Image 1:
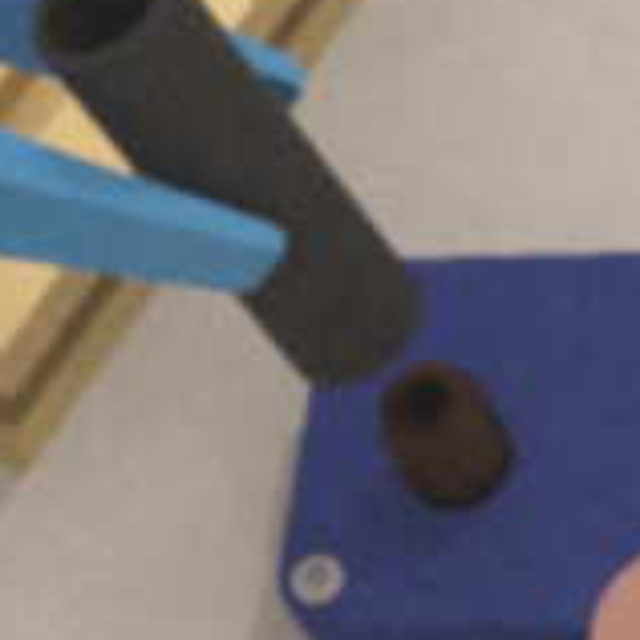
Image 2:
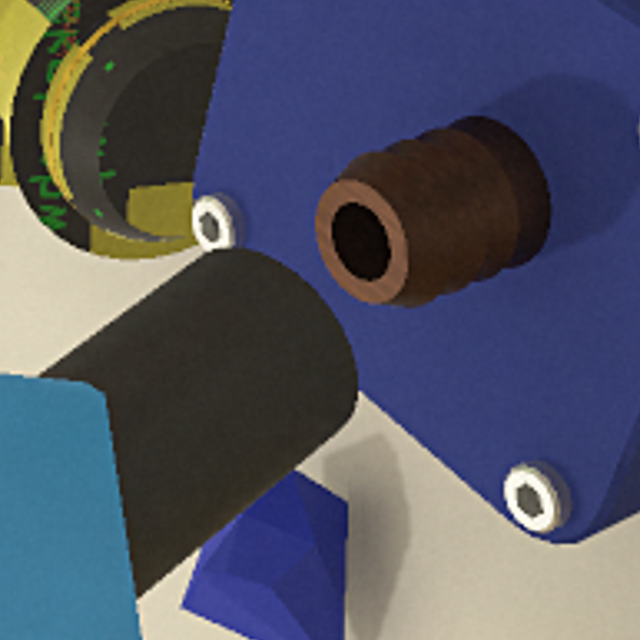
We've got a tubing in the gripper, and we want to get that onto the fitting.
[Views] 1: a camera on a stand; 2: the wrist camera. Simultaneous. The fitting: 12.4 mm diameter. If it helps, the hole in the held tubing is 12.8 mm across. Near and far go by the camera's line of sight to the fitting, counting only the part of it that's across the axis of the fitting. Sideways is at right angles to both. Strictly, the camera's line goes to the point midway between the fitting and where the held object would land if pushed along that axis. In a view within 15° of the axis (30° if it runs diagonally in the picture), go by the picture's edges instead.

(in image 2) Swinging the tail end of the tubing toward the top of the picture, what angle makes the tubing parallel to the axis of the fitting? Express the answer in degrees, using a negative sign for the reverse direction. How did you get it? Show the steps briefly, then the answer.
Leading end at x=269, y=342
10 mm back along its center line: x=180, y=412
If it were straight, that would be at x=163, y=384
The difference has a component of 31.6 px toward the bottom of the picture
At about 14.36 px/mm, that's 31.6 / 14.36 = 2.2 mm
Its tail end leans asin(2.2 / 10) = 13° that way, so its leading end points toward the top of the picture
Final answer: 13
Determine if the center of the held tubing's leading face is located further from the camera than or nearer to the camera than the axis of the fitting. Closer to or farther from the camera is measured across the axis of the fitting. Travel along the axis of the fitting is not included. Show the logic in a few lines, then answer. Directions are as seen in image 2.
Image 2: leading end at x=269, y=342, fitting at x=360, y=241
Image 1: leading end at x=357, y=327, fitting at x=423, y=400
Let g be the gap along the axis, d the offset away from image 2's camera, and s the offset downward in image 2
s ≈ 4.4 mm
In image 2 it looks 8.6 mm out along the axis: 0.76 g + 0.65 d - 0.01 s = 8.6
In image 1 it looks -2.0 mm across the axis (right is positive): 0.96 d - 0.27 s = -2.0
Solving: g = 12.1 mm, d = -0.8 mm
Final answer: Nearer
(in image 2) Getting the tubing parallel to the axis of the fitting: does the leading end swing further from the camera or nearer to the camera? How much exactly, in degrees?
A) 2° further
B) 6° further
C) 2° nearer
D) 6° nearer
C
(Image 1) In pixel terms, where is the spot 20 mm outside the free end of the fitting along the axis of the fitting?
x=367, y=306
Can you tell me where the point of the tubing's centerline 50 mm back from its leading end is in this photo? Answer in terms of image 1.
x=123, y=30
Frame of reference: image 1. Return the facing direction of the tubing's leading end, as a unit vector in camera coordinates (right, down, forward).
[0.46, 0.56, 0.69]
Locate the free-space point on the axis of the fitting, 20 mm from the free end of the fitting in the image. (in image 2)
x=155, y=320
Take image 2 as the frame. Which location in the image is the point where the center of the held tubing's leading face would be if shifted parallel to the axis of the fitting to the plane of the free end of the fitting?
x=390, y=294
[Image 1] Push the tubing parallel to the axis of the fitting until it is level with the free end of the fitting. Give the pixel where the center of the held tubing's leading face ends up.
x=391, y=383
